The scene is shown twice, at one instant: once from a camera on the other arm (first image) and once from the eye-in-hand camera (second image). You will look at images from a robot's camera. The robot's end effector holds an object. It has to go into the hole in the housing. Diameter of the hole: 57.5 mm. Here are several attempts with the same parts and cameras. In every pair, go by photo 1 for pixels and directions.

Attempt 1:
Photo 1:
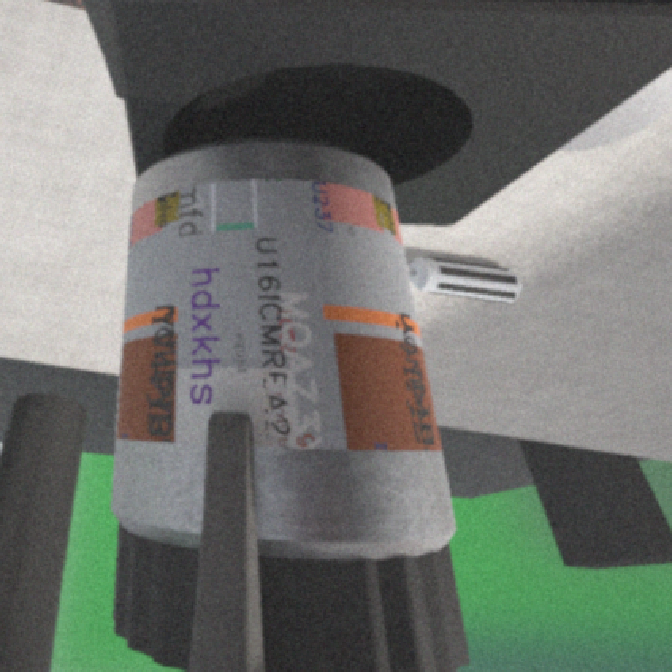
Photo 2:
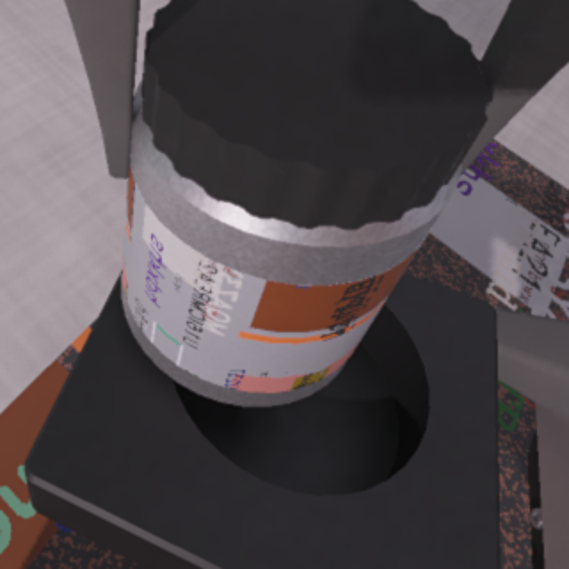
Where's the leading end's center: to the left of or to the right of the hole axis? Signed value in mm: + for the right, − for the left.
-11.2
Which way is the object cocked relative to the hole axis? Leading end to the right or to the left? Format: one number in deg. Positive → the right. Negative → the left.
-1
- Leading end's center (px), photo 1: (257, 190)
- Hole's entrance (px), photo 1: (309, 147)
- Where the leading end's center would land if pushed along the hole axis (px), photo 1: (256, 178)

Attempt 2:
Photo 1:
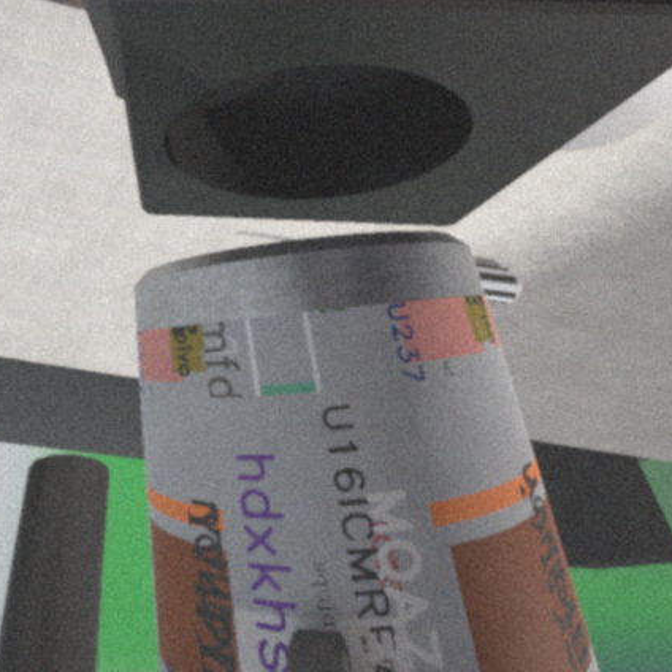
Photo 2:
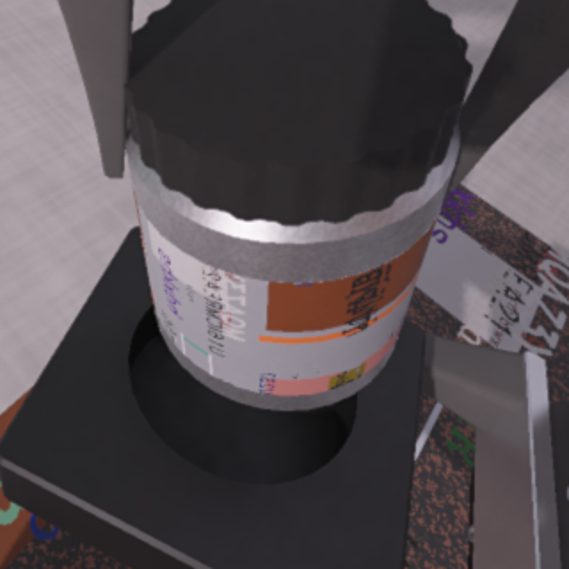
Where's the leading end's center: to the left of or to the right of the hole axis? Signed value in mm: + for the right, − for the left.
-4.8
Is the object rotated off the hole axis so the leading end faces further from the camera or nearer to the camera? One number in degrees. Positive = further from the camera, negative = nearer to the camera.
-9
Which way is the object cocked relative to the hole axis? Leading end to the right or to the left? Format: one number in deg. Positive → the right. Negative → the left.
-6
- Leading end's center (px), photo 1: (291, 260)
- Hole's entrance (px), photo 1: (309, 147)
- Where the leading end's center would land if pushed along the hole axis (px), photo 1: (283, 141)

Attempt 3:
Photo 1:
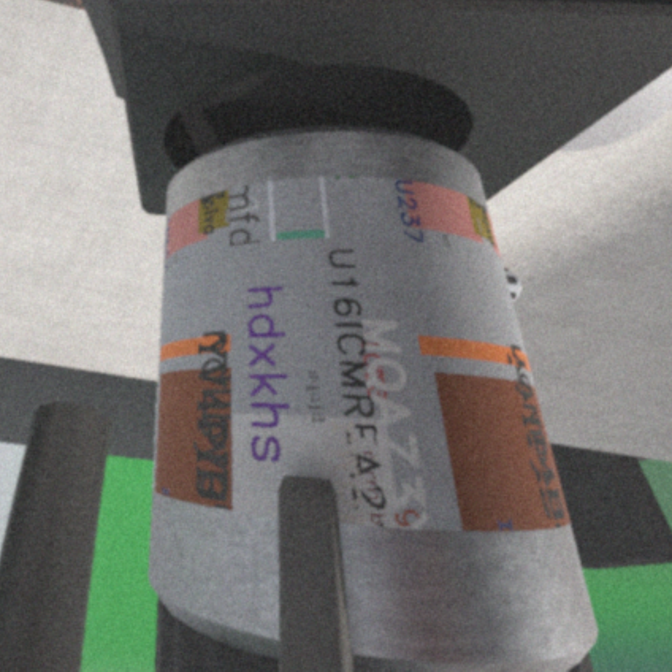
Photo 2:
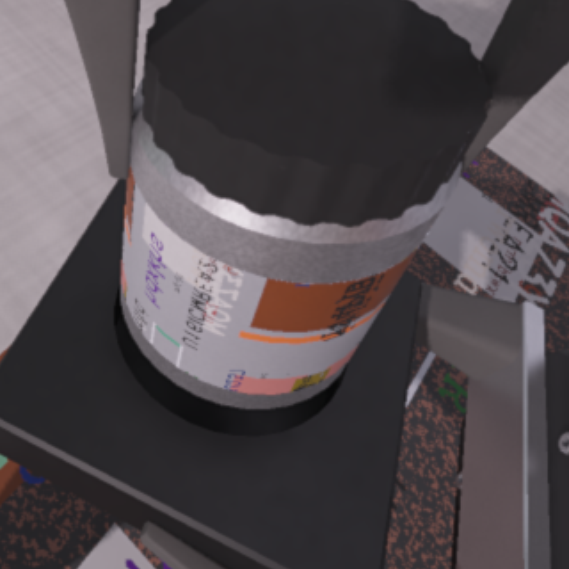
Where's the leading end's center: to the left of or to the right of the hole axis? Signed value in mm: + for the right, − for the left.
0.0
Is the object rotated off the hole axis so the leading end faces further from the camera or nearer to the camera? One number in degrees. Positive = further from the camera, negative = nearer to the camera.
0
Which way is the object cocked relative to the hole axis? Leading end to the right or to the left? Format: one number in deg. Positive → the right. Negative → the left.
0
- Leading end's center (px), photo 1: (313, 189)
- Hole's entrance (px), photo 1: (309, 147)
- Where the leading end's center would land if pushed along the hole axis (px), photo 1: (309, 147)

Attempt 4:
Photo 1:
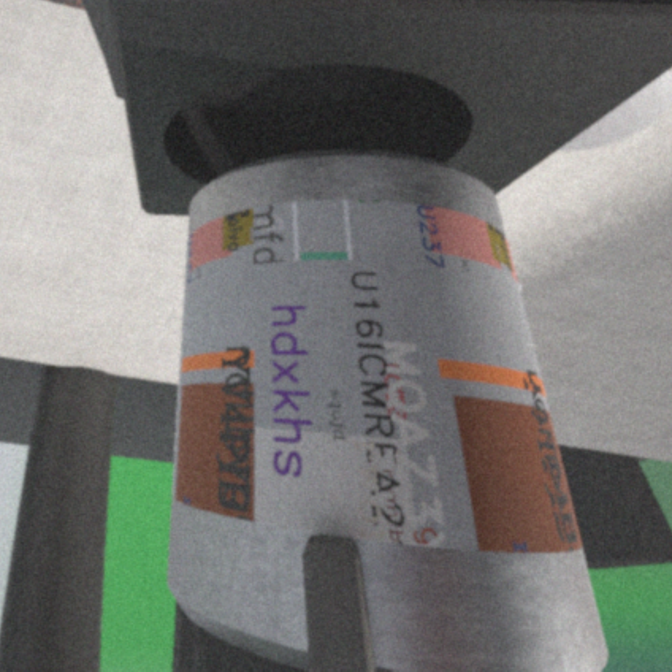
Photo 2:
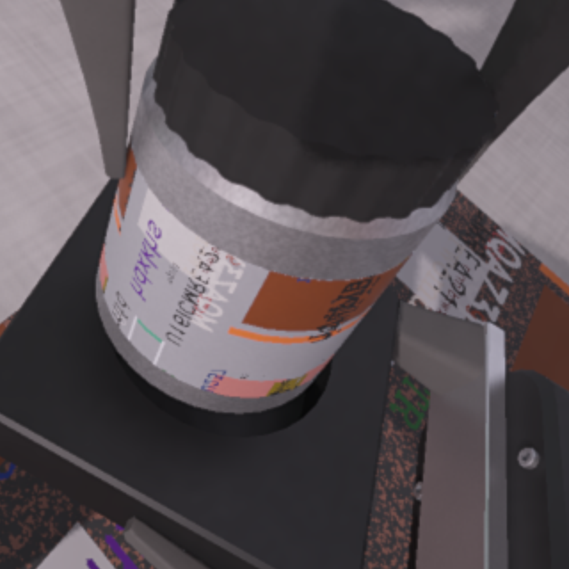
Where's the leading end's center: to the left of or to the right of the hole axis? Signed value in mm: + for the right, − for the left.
3.2
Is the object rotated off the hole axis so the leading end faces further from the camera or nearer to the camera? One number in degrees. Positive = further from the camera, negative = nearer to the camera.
1
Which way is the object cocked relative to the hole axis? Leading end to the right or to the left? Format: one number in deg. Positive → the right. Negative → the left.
2
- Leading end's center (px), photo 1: (332, 208)
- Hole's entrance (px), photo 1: (309, 147)
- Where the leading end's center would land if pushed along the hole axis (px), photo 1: (326, 156)

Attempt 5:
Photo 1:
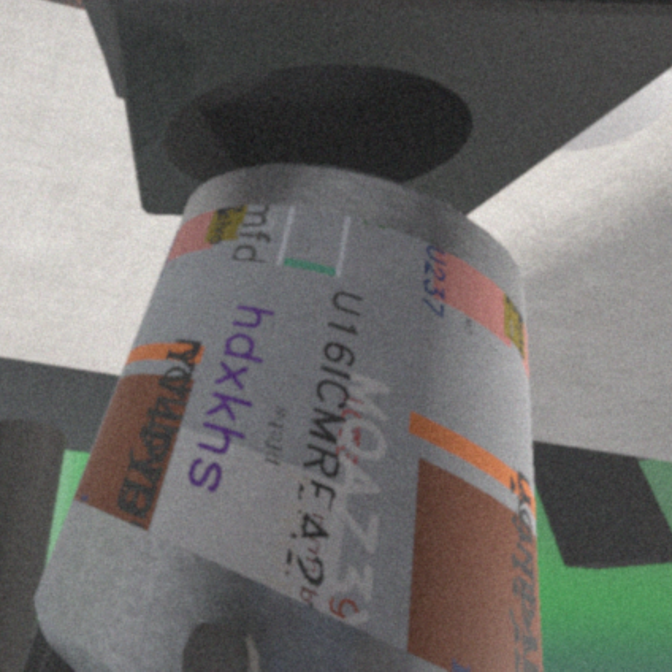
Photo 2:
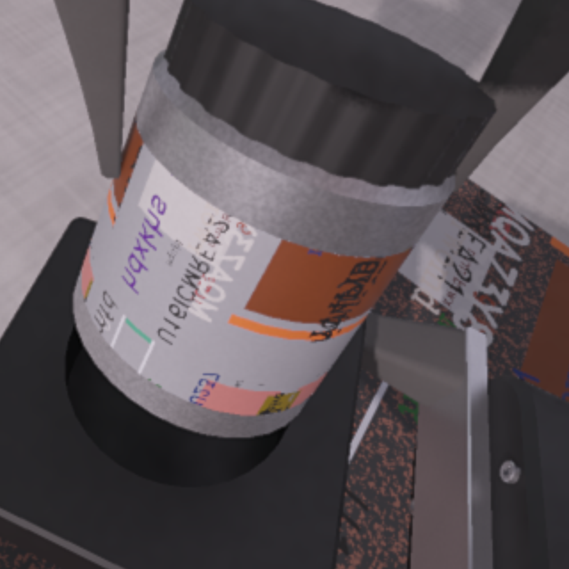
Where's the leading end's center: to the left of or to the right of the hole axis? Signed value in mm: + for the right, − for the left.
2.9
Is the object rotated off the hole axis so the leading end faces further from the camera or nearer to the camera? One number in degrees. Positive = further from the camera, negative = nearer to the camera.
13
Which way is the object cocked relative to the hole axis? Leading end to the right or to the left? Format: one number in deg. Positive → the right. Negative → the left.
15
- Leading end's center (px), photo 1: (336, 253)
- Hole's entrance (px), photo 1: (309, 147)
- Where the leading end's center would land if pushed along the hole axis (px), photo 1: (324, 145)
